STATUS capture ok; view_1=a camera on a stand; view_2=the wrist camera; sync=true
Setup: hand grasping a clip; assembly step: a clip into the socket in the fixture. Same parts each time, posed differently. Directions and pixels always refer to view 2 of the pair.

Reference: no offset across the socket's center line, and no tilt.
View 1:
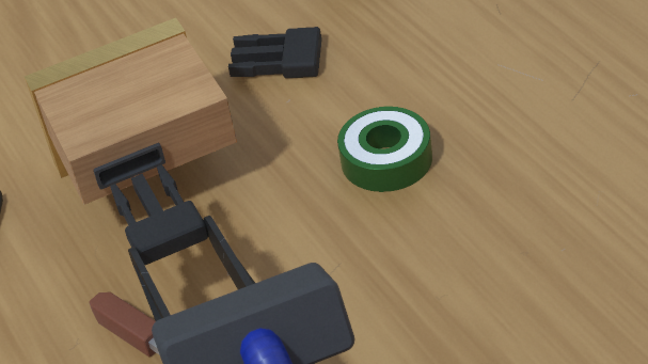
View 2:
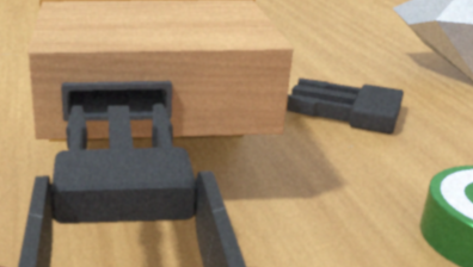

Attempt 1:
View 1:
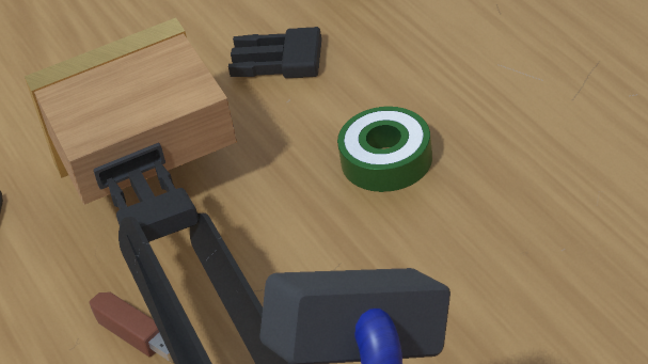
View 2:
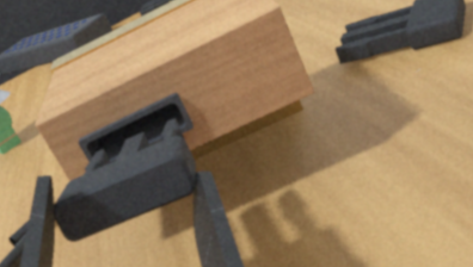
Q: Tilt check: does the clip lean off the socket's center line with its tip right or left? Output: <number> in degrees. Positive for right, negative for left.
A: 5.8

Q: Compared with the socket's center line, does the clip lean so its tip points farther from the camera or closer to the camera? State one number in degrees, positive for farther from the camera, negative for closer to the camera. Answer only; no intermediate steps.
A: 8.6

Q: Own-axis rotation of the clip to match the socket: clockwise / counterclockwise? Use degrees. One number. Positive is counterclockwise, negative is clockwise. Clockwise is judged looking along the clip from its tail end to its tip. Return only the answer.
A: 1.5

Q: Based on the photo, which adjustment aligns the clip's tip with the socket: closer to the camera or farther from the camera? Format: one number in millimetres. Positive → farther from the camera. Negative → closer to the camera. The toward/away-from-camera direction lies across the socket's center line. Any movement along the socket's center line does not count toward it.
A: -2.1

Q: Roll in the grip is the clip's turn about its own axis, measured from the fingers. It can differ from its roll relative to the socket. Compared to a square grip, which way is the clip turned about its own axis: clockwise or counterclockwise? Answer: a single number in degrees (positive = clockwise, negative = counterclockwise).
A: -24.4
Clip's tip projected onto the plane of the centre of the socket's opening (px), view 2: (139, 141)
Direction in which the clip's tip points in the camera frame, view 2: [0.08, -0.26, 0.96]
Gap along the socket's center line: 4.4 mm
